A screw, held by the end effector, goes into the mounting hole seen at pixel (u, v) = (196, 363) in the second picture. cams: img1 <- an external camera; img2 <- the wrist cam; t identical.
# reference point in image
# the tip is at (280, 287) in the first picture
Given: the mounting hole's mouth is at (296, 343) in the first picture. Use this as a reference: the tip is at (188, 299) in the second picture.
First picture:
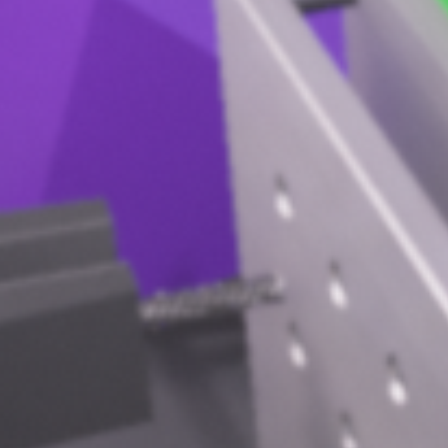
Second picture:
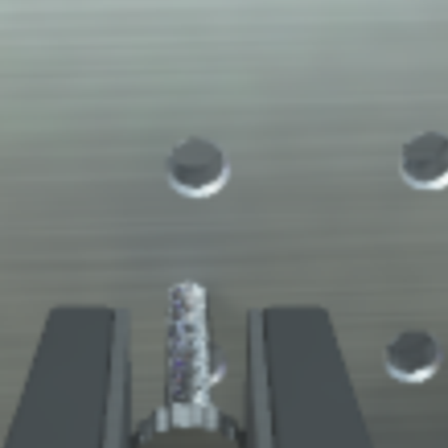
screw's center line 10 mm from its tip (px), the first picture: (198, 302)
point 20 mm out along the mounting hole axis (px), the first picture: (135, 380)
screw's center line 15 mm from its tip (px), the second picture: (188, 393)
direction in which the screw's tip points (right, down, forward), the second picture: [0.00, -0.46, 0.89]
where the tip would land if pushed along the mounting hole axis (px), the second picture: (188, 293)
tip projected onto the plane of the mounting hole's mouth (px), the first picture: (289, 285)
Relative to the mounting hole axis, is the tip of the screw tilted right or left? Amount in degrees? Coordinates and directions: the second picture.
right, 3°
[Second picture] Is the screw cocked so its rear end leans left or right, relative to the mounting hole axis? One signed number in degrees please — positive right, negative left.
-3
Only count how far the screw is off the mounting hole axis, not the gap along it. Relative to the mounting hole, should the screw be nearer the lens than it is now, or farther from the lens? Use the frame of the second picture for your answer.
Farther
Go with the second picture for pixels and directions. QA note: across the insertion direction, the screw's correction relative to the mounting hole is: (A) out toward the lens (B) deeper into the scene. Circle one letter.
B
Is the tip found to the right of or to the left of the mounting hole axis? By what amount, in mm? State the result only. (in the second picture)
0.0 mm
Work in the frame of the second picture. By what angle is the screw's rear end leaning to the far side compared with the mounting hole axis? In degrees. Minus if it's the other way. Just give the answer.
0
